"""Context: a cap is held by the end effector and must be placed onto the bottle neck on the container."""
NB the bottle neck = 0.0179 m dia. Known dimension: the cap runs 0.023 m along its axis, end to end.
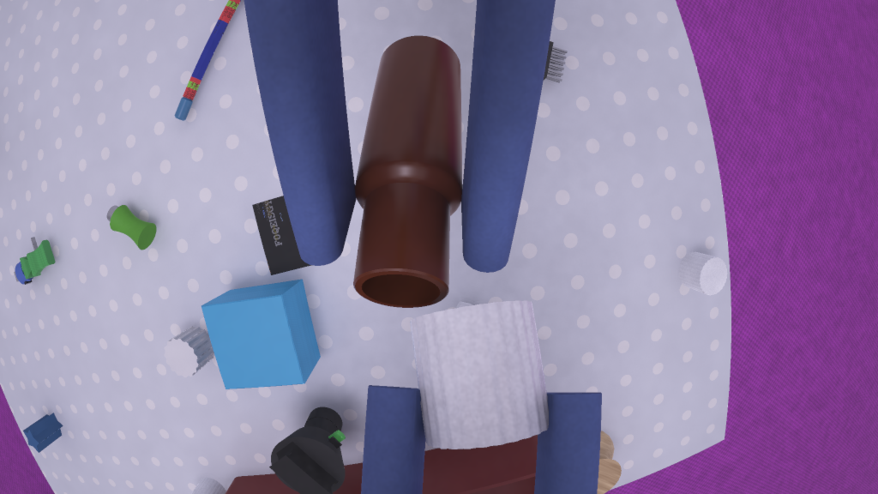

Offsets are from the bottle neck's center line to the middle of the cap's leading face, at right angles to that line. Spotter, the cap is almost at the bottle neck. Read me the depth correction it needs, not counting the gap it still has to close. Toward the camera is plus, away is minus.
+2 mm
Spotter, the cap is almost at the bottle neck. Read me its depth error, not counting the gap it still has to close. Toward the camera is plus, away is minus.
-2 mm
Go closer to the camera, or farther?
Closer.
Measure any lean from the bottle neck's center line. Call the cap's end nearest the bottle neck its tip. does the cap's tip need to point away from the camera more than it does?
yes
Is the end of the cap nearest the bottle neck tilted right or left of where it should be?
left
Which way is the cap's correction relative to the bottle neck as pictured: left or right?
Left
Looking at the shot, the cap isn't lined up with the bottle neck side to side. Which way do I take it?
Left
